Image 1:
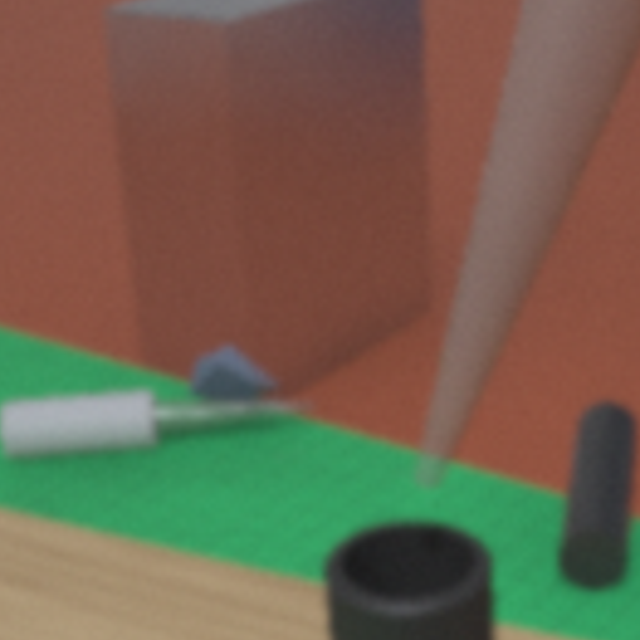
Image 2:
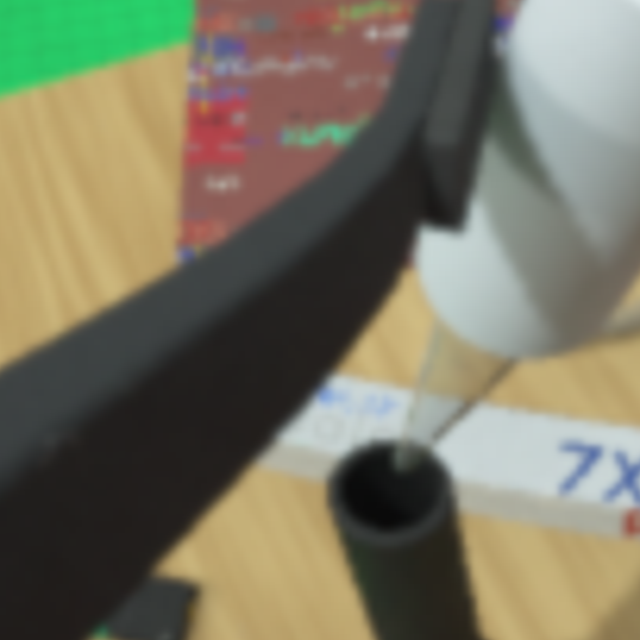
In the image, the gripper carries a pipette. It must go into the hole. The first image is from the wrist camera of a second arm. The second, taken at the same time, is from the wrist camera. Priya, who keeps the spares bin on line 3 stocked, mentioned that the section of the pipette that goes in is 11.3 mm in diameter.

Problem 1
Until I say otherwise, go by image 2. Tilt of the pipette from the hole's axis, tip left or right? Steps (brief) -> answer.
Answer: Tip at (403, 461)
50 mm back along its center line: (514, 276)
If it were straight, that would be at (347, 190)
The difference has a component of 142.4 px right
At about 11.39 px/mm, that's 142.4 / 11.39 = 12.5 mm
Its back end leans asin(12.5 / 50) = 14° that way, so its tip points left
So: Left
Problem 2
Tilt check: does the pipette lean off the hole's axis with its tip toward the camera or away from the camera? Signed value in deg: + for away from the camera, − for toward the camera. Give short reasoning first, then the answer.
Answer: Tip at (403, 461)
50 mm back along its center line: (514, 276)
If it were straight, that would be at (347, 190)
The difference has a component of 95.3 px toward the camera
At about 8.76 px/mm, that's 95.3 / 8.76 = 10.9 mm
Its back end leans asin(10.9 / 50) = 13° that way, so its tip points away from the camera
So: 13
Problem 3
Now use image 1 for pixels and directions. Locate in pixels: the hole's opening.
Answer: (408, 560)
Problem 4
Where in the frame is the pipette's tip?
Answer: (427, 482)
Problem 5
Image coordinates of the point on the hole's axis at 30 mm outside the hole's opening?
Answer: (393, 242)
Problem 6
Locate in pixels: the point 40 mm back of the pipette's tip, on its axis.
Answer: (575, 45)
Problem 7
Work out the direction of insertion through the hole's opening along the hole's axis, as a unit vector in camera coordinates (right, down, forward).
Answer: [0.02, 0.87, 0.49]
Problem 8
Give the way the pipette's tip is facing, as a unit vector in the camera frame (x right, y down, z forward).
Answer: [-0.30, 0.87, 0.40]
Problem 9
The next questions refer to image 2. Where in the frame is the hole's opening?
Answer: (389, 489)
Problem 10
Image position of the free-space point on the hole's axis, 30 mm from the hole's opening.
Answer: (357, 355)
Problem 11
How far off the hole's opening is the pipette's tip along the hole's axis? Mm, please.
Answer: 7.1 mm
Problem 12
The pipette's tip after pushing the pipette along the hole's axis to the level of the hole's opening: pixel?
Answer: (410, 489)
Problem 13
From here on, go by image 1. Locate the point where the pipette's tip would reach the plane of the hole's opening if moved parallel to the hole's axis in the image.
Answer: (430, 551)
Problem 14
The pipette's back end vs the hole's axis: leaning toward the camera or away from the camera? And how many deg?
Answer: Away, 3°
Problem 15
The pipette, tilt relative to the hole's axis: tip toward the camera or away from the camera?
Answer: Toward
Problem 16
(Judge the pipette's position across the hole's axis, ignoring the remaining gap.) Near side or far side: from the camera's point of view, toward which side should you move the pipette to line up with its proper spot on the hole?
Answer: Near side
